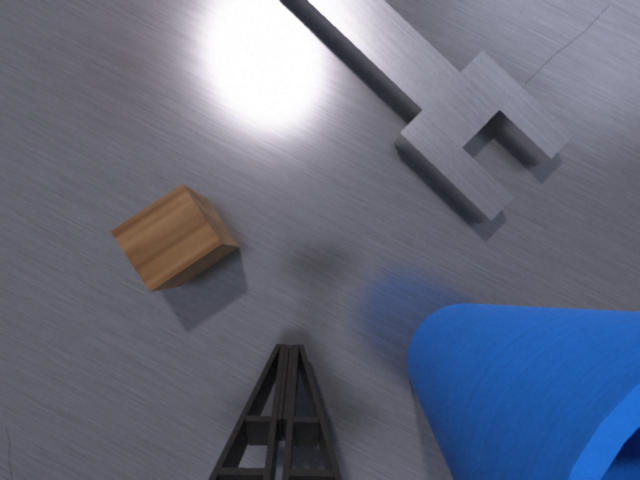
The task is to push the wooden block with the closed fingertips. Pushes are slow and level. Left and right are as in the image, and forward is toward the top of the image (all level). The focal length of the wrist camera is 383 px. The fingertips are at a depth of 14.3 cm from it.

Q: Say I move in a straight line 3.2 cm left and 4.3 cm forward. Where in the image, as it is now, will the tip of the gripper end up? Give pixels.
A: [207, 239]

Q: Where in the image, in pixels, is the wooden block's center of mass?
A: [181, 239]

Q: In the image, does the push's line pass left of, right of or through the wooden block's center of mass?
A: Right of it

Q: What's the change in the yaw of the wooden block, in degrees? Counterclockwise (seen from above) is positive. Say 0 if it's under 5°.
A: 27
